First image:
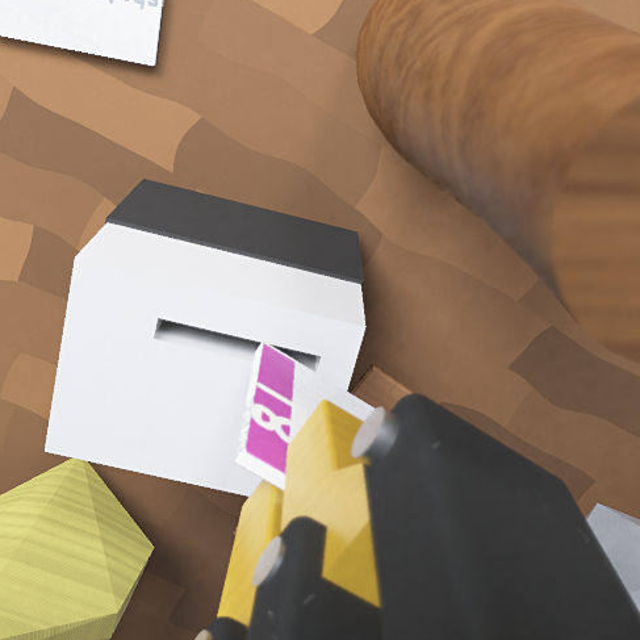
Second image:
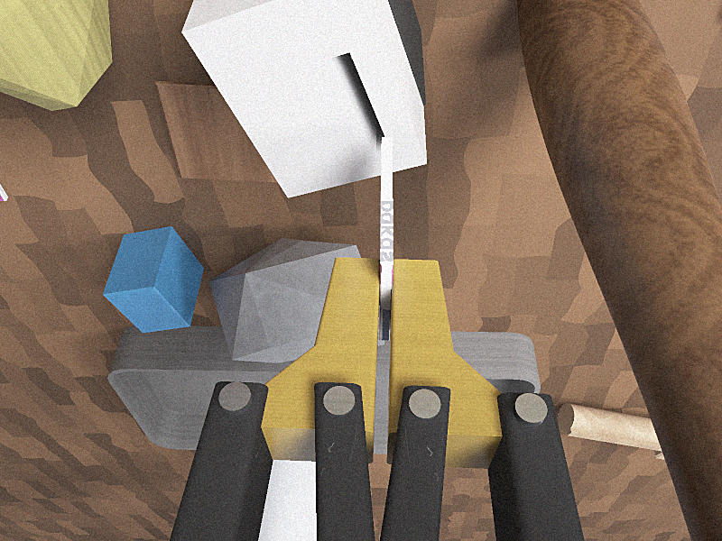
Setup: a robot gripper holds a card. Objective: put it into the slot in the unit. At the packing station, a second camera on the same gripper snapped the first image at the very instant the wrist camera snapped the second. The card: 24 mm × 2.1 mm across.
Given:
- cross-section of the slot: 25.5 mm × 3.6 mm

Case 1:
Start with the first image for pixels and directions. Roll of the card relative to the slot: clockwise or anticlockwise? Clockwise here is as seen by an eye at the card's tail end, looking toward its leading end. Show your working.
Across its leading end, its midline runs from (259, 346) to (394, 427)
Matched to the slot, that would run from (249, 369) to (406, 405)
So it's rolled about 19° clockwise
=> clockwise
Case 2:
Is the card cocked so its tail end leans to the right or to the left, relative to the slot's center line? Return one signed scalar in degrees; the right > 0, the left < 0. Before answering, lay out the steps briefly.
Leading end at (328, 387)
10 mm back along its center line: (328, 418)
If it were straight, that would be at (328, 418)
The difference has a component of 0.3 px to the right
At about 7.28 px/mm, that's 0.3 / 7.28 = 0.0 mm
Its tail end leans asin(0.0 / 10) = 0° that way
=> 0
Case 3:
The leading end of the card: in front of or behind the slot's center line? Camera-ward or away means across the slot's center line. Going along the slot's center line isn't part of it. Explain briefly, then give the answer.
The first image: leading end at (328, 387), slot at (237, 347)
The second image: leading end at (385, 181), slot at (364, 108)
Let g be the gap along the axis, d the offset away from the first image's camera, and s the offset to the right in the first image
s ≈ 14.2 mm
In the first image it looks 2.6 mm out along the axis: 0.4 g + 0.91 d - 0.12 s = 2.6
In the second image it looks 14.6 mm out along the axis: 0.6 g + 0.38 d + 0.7 s = 14.6
Solving: g = 6.6 mm, d = 1.8 mm
=> behind
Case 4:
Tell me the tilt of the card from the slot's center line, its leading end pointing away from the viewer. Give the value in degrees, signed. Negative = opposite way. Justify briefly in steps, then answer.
If it were straight, the card would be seen about 25° from end-on
It's seen about 25° from end-on
Its tail end leans 25 - 25 = 0°
=> 0
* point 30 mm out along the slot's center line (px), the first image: (214, 442)
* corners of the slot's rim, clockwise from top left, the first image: (157, 317), (320, 356), (315, 376), (153, 338)
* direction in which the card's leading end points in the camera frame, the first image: [0.00, -0.37, 0.93]
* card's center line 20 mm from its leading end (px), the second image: (385, 254)
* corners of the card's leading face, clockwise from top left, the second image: (381, 136), (392, 136), (389, 219), (380, 219)
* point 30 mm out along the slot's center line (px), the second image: (359, 218)
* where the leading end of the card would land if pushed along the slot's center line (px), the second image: (385, 160)
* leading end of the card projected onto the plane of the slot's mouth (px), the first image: (328, 369)
